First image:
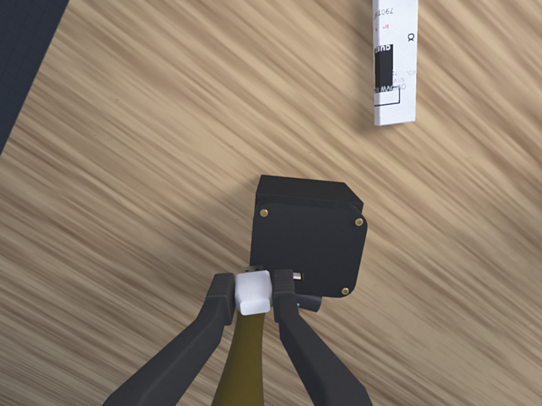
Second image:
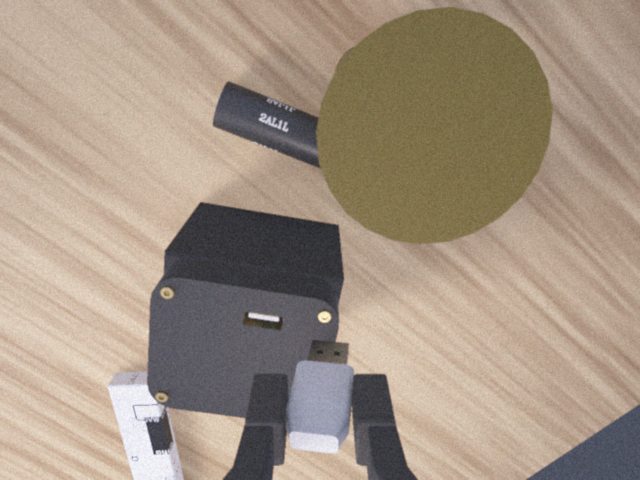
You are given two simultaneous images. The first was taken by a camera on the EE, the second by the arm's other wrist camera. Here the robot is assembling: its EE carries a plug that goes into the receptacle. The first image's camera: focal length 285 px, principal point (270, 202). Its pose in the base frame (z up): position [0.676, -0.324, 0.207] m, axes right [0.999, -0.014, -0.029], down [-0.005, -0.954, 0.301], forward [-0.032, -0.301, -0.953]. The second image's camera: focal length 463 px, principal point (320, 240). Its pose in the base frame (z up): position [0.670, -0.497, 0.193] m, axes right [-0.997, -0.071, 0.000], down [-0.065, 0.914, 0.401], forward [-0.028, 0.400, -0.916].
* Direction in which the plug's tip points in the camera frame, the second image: [0.14, -0.47, 0.87]
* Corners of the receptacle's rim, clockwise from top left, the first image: (281, 271), (304, 273), (303, 281), (280, 279)
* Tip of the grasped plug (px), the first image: (252, 269)

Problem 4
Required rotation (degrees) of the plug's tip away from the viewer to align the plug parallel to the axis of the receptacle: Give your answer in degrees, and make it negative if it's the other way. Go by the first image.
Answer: -6

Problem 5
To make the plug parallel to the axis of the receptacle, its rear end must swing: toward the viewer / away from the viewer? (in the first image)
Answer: Away
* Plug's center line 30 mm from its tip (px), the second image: (317, 421)
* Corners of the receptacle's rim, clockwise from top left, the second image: (244, 311), (283, 317), (281, 330), (242, 324)
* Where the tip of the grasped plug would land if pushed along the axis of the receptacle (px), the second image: (330, 340)
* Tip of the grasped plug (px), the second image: (330, 346)

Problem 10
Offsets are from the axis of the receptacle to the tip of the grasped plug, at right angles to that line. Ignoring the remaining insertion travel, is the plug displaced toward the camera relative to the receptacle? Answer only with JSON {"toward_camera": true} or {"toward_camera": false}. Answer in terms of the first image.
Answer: {"toward_camera": true}

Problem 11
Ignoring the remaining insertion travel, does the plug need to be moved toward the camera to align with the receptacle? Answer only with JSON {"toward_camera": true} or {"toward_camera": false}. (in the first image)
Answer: {"toward_camera": false}
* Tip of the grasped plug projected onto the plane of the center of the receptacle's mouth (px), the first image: (252, 266)
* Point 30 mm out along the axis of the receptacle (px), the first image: (295, 312)
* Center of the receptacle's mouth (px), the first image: (292, 276)
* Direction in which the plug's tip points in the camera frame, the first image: [-0.10, -0.21, 0.97]
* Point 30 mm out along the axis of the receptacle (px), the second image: (250, 385)
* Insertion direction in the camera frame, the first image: [0.03, -0.30, 0.95]

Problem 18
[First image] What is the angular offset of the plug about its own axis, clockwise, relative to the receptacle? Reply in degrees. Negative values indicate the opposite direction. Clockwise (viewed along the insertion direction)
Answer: -10

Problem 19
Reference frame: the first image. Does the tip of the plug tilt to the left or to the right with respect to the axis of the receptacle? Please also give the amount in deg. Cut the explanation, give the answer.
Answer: Left, 7 degrees

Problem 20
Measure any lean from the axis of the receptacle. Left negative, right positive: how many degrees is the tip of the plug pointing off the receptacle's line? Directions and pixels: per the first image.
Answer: -7°
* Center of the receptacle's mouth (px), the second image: (263, 321)

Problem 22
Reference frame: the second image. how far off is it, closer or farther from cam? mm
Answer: farther, 5.8 mm

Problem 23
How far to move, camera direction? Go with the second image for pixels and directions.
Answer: 5.8 mm toward the camera.
